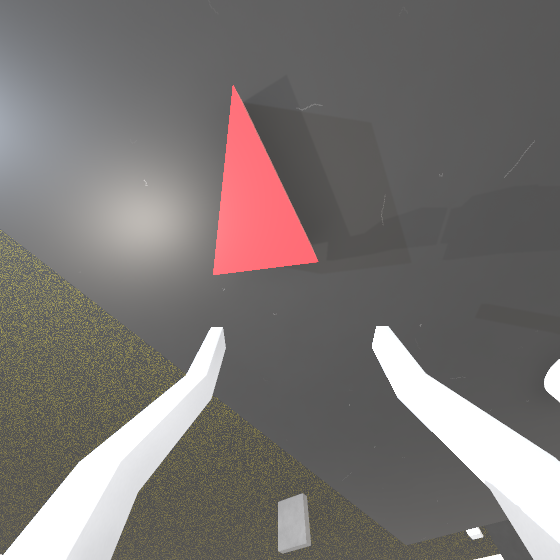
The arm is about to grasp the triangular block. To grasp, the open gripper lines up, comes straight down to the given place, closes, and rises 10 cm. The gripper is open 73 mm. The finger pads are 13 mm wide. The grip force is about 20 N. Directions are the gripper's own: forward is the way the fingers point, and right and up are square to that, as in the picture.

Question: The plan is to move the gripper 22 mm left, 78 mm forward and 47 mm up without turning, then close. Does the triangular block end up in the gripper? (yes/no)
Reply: yes

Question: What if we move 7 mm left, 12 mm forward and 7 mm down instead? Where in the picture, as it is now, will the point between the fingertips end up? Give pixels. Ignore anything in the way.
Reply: (284, 332)

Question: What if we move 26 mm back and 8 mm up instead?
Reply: (305, 366)
